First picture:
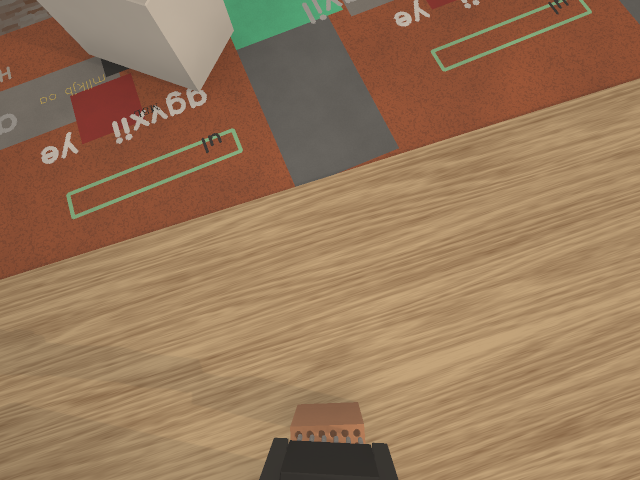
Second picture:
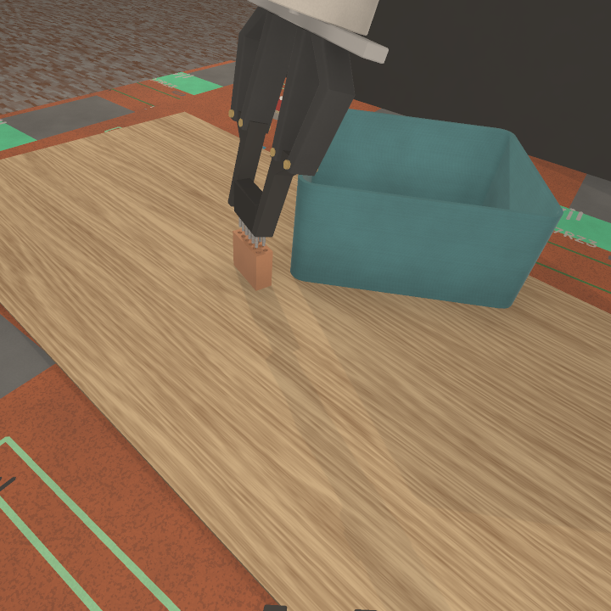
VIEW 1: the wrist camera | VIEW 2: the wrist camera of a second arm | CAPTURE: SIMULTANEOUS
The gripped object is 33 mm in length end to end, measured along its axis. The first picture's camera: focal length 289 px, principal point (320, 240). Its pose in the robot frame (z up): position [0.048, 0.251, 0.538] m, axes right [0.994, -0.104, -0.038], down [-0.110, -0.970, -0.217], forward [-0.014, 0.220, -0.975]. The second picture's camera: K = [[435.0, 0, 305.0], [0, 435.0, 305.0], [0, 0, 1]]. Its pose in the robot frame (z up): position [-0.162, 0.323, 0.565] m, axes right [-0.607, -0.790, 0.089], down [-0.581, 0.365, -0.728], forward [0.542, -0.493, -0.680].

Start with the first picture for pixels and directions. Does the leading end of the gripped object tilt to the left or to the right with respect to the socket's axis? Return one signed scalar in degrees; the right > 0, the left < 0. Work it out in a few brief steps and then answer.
Leading end at (329, 444)
20 mm back along its center line: (329, 472)
If it were straight, that would be at (329, 471)
The difference has a component of 0.2 px to the left
At about 2.83 px/mm, that's 0.2 / 2.83 = 0.1 mm
Its back end leans asin(0.1 / 20) = 0° that way
Answer: 0

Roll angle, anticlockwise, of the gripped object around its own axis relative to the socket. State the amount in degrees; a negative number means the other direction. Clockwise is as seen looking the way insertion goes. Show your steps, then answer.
Across its leading end, its midline runs from (299, 443) to (360, 446)
Matched to the socket, that would run from (299, 445) to (360, 443)
So it's rolled about 4° clockwise
Answer: -4

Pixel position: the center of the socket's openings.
(327, 440)

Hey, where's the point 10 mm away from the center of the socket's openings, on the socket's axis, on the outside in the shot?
(327, 452)

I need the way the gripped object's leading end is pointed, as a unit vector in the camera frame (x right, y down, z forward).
[0.04, 0.21, 0.98]

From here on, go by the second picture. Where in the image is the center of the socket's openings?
(252, 240)

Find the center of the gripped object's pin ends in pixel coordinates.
(251, 235)

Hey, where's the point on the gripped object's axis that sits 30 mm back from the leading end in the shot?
(252, 194)

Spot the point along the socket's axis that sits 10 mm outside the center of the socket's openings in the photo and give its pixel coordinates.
(252, 228)

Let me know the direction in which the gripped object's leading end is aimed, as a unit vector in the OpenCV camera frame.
[-0.10, 0.73, 0.68]

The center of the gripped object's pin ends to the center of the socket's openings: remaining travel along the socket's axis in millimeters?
3.5 mm

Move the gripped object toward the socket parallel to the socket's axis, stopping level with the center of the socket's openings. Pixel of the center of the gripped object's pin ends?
(251, 240)

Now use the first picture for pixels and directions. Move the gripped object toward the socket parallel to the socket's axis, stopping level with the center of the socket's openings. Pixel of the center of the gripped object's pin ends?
(330, 441)
